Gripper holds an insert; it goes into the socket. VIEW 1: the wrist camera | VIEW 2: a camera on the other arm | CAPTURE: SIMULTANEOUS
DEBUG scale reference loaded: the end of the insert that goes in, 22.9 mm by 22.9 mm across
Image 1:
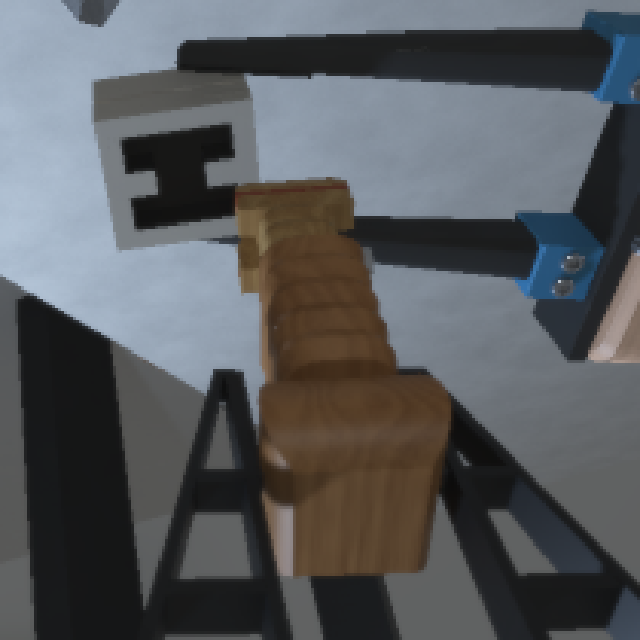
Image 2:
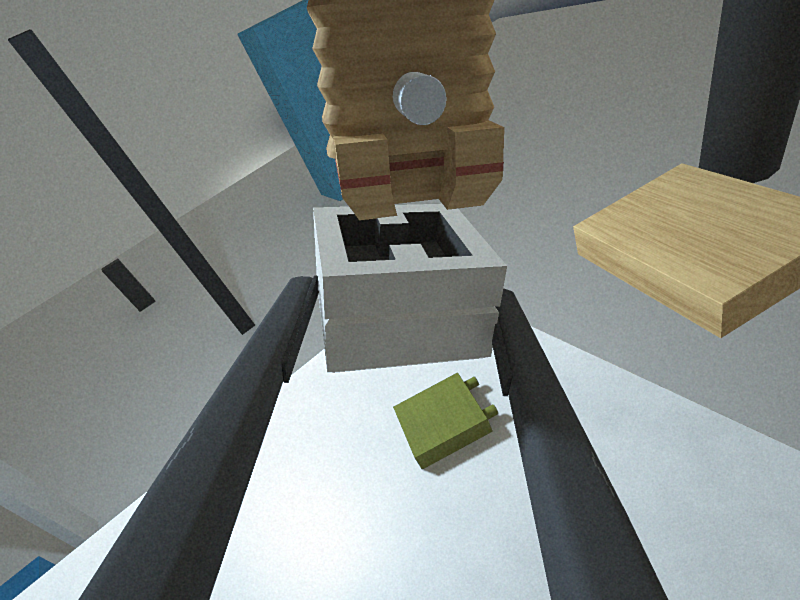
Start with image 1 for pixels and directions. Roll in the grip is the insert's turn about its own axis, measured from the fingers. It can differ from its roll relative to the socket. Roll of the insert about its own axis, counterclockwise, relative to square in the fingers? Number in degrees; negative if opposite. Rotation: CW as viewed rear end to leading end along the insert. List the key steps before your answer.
Across its leading end, its midline runs from (243, 217) to (331, 211)
Square in the fingers, that would run from (243, 214) to (330, 215)
So it's rolled about 6° counterclockwise
Final answer: 6
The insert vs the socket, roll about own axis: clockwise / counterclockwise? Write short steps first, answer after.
Across its leading end, its midline runs from (243, 217) to (331, 211)
Matched to the socket, that would run from (243, 219) to (331, 210)
So it's rolled about 2° clockwise
Final answer: clockwise
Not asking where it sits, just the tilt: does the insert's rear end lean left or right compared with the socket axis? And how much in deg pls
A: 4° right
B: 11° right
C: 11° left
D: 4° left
D
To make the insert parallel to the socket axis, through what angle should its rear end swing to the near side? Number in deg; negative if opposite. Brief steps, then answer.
Leading end at (287, 214)
50 mm back along its center line: (330, 403)
If it were straight, that would be at (346, 380)
The difference has a component of 20.8 px to the far side
At about 4.36 px/mm, that's 20.8 / 4.36 = 4.8 mm
Its rear end leans asin(4.8 / 50) = 6° that way, so its leading end points to the near side
Final answer: 6
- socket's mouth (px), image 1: (181, 178)
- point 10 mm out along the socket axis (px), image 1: (185, 201)
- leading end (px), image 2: (411, 195)
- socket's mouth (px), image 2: (399, 233)
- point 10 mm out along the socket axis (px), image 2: (401, 189)
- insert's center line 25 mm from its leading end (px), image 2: (400, 20)
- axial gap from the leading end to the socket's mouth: 16.0 mm
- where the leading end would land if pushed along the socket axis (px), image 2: (406, 280)
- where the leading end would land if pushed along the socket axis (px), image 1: (273, 176)
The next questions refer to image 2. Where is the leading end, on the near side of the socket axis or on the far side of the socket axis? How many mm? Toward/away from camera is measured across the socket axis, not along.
near side, 21.4 mm
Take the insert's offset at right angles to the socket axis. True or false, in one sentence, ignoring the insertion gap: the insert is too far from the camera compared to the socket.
False, it is not too far from the camera.
